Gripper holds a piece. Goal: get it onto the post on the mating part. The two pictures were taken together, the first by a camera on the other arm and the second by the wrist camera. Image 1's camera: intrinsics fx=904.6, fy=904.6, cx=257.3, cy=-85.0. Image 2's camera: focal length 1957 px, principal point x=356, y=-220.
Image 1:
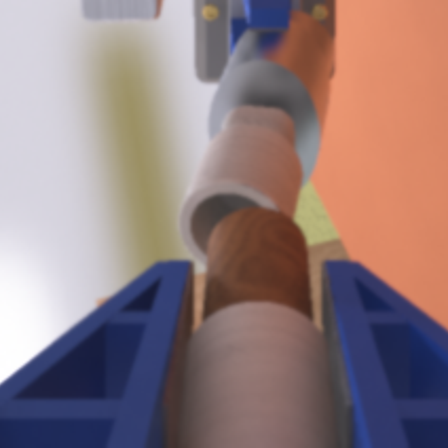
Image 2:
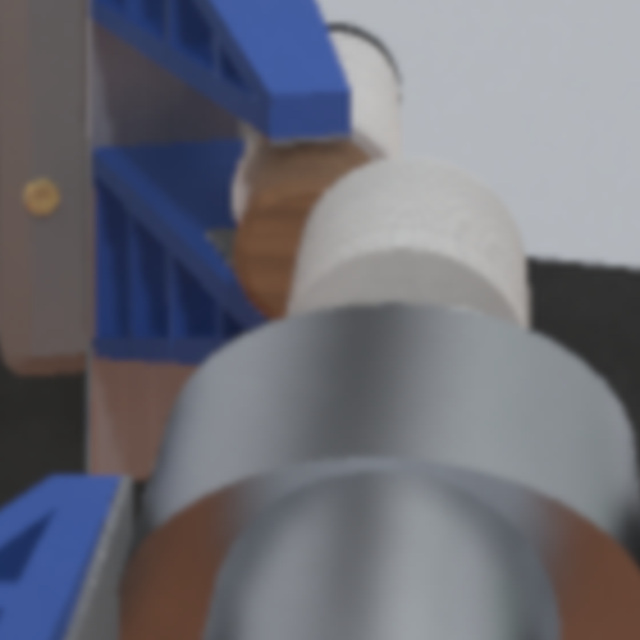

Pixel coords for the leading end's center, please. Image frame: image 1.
x=232, y=230
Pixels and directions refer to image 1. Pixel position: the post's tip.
x=257, y=246
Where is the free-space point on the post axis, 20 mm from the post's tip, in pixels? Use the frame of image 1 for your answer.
x=257, y=172
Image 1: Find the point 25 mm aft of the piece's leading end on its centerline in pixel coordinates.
x=258, y=148
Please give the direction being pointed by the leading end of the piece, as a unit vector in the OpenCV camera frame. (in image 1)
[-0.18, 0.31, -0.93]
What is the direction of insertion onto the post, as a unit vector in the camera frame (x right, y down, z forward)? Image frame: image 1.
[0.00, 0.27, -0.96]
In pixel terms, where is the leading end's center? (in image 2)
x=412, y=261
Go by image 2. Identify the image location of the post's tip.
x=310, y=257
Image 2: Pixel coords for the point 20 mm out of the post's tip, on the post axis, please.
x=302, y=321
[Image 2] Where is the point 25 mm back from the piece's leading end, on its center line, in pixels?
x=400, y=413
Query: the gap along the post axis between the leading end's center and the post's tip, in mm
17 mm
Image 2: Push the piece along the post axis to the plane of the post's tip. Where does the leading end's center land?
x=409, y=212
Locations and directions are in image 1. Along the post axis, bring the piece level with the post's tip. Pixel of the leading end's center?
x=229, y=299
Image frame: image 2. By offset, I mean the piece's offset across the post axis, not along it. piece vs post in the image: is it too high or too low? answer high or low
high
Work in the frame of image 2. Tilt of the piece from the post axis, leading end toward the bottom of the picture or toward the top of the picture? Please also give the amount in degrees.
up, 10°
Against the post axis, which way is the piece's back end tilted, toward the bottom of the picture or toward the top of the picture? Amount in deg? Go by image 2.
down, 10°
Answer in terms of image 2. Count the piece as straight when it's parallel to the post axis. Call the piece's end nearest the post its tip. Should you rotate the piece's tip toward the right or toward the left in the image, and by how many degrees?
Toward the left, 3°
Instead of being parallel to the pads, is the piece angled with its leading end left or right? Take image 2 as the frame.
right
